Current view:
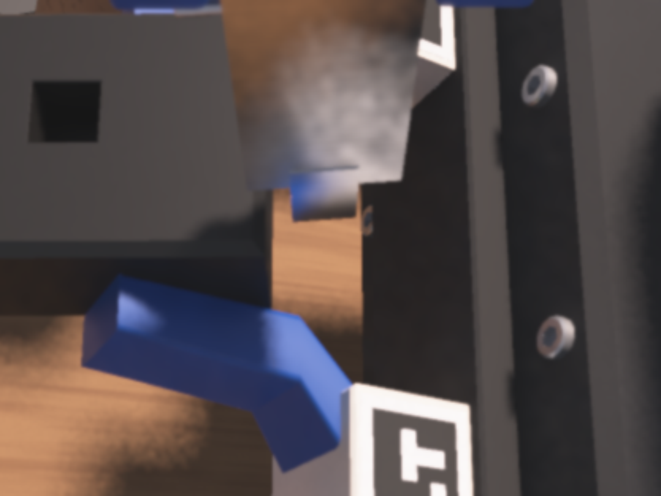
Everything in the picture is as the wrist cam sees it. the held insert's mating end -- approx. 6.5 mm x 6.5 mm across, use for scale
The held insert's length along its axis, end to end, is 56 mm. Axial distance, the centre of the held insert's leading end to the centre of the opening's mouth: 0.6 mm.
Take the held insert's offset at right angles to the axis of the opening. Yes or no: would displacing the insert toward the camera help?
No

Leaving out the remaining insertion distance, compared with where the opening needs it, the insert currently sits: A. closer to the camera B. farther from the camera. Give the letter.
A

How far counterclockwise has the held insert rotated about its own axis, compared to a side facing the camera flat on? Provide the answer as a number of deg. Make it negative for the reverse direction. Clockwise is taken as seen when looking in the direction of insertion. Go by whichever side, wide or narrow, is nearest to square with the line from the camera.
4.2

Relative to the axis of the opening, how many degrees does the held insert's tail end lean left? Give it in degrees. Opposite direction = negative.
0.0

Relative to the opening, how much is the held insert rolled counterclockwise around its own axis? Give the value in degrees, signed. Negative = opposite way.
4.2

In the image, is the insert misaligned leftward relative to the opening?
No

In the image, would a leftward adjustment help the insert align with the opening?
Yes
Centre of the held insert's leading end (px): (321, 193)
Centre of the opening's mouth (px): (64, 111)
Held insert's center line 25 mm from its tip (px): (321, 25)
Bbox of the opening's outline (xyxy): [26, 80, 100, 142]
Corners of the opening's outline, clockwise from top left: (31, 81), (100, 80), (97, 141), (26, 142)
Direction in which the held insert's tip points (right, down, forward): [0.01, 0.25, 0.97]
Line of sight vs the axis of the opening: 36.9°
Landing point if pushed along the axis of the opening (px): (321, 196)
